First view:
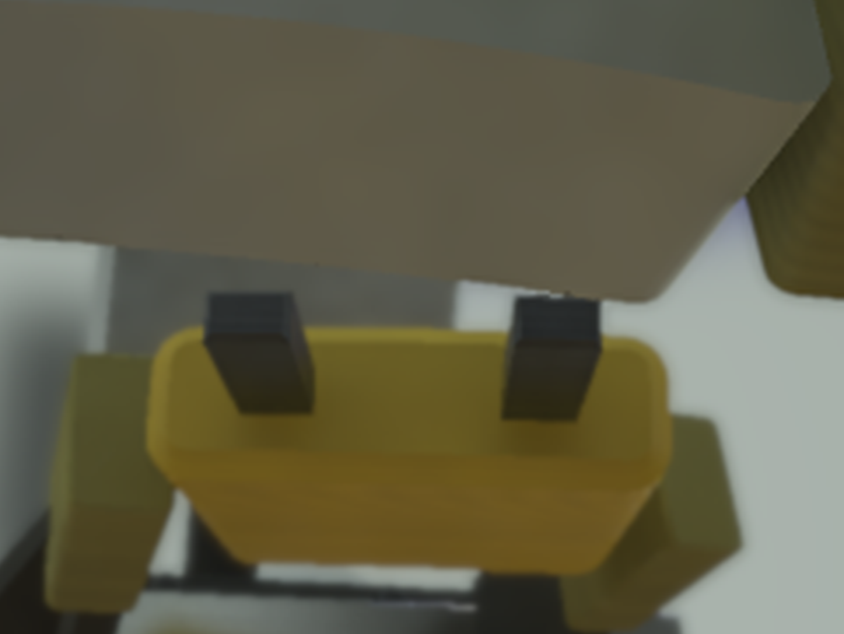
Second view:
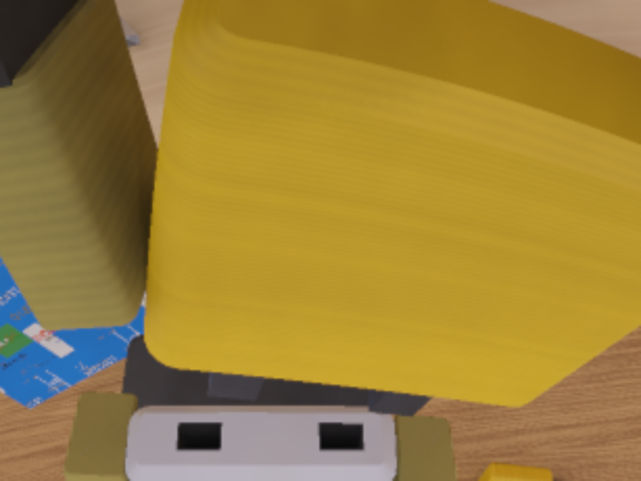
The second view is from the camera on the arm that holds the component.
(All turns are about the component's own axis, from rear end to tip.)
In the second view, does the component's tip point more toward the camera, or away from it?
away

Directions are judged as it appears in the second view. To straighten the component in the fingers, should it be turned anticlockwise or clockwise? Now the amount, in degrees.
2.9 degrees clockwise

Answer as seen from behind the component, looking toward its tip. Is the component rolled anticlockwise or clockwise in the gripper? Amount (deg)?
2.9 degrees anticlockwise

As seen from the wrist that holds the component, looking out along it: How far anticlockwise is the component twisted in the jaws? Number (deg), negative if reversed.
+2.9

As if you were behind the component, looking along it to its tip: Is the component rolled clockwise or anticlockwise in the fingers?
anticlockwise
